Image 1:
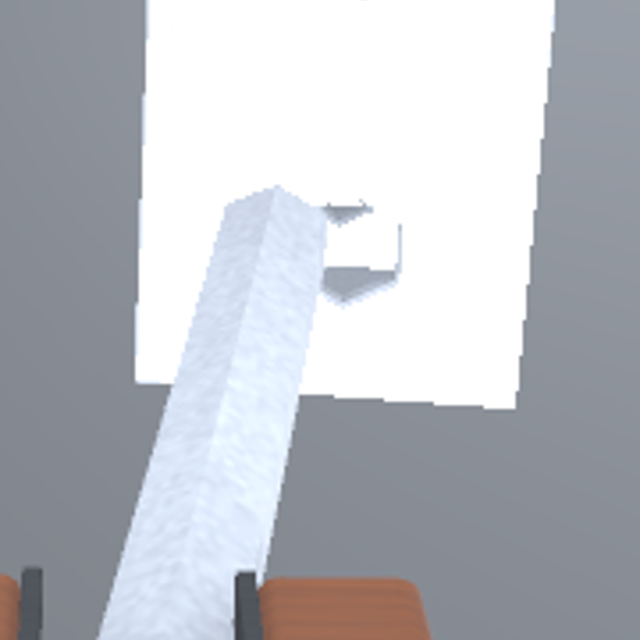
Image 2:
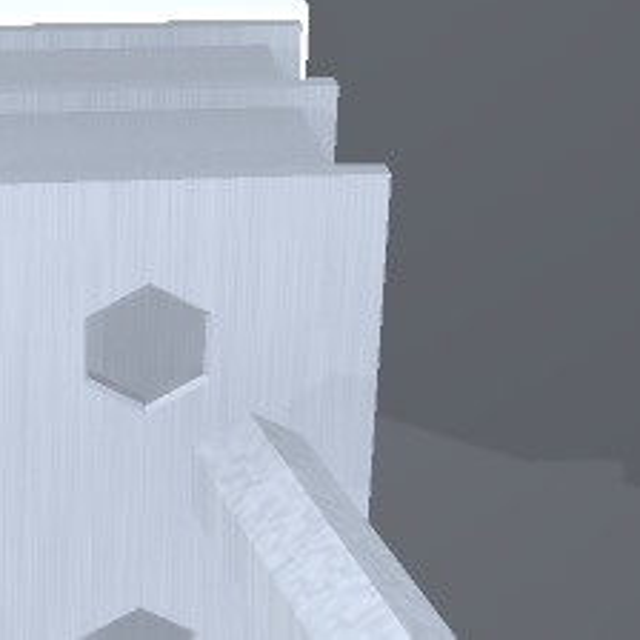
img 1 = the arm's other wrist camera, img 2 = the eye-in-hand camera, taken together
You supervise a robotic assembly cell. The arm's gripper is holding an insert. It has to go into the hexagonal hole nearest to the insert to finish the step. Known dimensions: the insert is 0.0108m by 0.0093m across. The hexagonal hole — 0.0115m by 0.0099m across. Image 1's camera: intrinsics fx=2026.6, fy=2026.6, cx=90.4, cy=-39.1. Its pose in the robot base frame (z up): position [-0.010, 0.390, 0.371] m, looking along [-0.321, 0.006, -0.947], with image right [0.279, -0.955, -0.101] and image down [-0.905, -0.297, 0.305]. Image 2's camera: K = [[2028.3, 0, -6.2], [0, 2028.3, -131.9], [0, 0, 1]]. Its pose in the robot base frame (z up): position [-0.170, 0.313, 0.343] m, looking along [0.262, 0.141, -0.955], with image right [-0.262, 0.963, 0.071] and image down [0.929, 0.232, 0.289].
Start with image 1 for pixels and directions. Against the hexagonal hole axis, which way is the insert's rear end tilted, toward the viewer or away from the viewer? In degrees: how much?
7.0° away
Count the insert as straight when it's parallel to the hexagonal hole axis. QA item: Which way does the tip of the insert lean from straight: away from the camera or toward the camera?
The tip leans 7.0° toward the camera.
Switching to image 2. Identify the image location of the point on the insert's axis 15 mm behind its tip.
(305, 558)
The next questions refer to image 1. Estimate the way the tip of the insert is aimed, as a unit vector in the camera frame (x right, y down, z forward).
[0.21, -0.42, 0.88]
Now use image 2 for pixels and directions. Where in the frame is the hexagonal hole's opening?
(148, 349)
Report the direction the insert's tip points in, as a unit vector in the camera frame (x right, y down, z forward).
[-0.18, -0.16, 0.97]
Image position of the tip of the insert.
(244, 468)
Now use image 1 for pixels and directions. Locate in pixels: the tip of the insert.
(276, 229)
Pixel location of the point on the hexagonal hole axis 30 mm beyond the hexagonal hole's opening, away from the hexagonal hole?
(352, 412)
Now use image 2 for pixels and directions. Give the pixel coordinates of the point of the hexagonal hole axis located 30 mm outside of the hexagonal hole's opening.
(208, 567)
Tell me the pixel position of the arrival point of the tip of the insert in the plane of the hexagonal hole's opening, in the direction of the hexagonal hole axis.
(225, 409)
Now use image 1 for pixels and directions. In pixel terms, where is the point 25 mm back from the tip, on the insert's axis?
(236, 395)
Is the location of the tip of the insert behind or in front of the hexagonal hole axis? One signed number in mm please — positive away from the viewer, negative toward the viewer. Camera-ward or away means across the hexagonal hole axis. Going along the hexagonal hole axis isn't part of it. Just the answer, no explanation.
-6
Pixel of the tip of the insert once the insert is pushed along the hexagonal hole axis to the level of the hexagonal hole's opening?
(277, 189)
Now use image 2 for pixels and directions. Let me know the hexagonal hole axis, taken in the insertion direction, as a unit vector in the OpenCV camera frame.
[-0.07, -0.29, 0.95]
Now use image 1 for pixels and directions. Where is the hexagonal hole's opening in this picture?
(345, 251)
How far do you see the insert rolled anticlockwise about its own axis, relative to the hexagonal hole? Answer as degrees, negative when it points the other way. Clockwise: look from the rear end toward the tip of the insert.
0.6
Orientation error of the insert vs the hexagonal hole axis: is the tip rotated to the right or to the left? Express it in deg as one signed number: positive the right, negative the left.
6.8
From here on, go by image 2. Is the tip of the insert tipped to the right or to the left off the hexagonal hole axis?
Left
